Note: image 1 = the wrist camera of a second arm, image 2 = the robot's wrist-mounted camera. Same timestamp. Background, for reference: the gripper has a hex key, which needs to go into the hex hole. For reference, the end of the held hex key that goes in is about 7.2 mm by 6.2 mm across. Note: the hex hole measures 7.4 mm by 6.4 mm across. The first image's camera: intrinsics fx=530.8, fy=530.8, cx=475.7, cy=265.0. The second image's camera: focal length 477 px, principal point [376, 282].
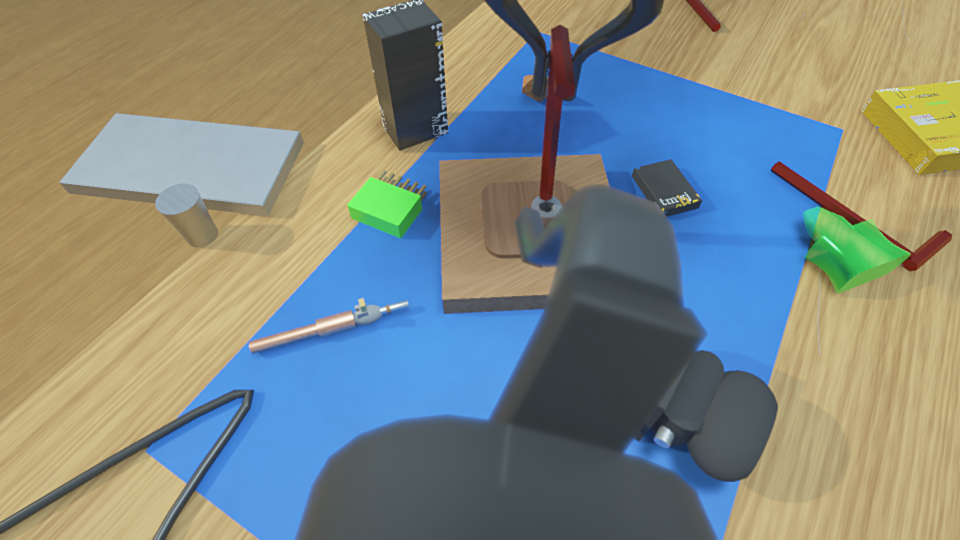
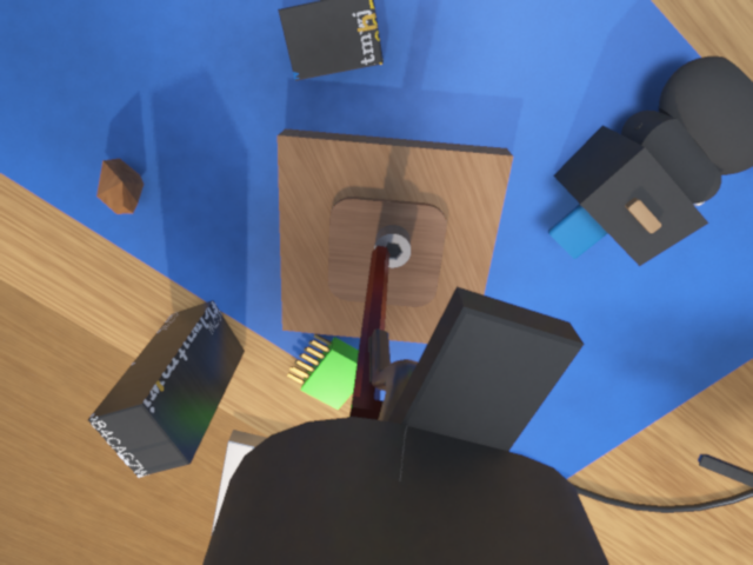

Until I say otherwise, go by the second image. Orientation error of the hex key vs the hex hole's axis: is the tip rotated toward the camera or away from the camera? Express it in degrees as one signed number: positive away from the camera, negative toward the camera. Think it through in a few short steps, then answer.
If it were straight, the hex key would be seen about 25° from end-on
It's seen about 28° from end-on
Its back end leans 28 - 25 = 3° away from the camera, so its tip points toward the camera
Answer: -3
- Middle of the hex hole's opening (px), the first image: [546, 206]
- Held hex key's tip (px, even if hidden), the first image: [545, 196]
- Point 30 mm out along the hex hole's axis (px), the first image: [553, 160]
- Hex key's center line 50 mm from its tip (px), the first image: [553, 113]
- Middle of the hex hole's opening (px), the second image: [392, 251]
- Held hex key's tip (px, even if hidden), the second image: [380, 252]
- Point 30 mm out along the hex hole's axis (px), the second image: [390, 288]
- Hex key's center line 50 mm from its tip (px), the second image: [373, 329]
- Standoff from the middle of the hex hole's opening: 2.0 mm
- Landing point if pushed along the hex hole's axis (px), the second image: [381, 250]
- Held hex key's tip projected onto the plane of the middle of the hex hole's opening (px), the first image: [545, 199]
